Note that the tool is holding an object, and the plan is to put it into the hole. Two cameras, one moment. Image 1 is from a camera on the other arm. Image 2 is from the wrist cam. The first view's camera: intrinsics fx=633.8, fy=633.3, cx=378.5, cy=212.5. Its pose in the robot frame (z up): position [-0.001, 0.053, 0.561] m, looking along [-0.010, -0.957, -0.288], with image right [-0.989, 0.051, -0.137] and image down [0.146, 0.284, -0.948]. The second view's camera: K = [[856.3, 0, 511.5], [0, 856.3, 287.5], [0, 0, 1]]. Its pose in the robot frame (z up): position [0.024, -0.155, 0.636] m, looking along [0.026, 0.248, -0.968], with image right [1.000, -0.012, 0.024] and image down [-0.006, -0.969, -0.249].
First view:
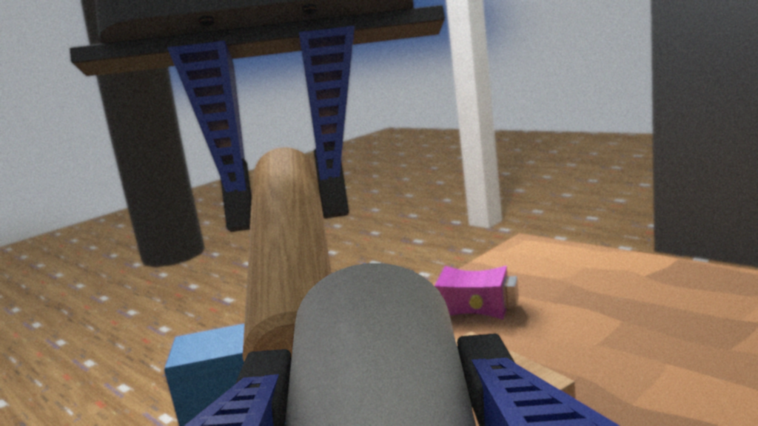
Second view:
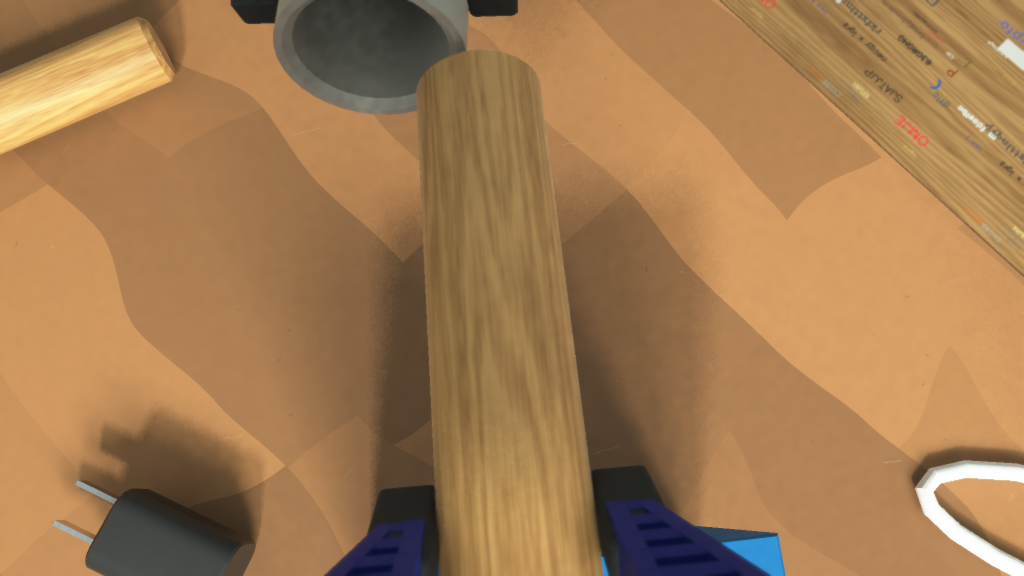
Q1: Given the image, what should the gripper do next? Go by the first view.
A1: Tilt the object's tail end 5.5° right, pivoting on its tip. Shift the object 18 mm right and 10 mm towards the camera. Then push it straight in.
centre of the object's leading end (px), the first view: (293,357)
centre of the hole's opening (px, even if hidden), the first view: (372,327)
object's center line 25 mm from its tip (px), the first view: (290,295)
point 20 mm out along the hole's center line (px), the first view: (369,277)
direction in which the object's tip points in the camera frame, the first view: [0.15, 0.46, -0.88]
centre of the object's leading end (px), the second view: (477,85)
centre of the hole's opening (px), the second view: (371,55)
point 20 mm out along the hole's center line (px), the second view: (361,146)
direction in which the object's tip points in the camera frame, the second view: [-0.09, -0.89, 0.44]
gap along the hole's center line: 1 mm
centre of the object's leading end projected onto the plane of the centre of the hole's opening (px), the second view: (477,80)
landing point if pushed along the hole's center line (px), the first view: (293,360)
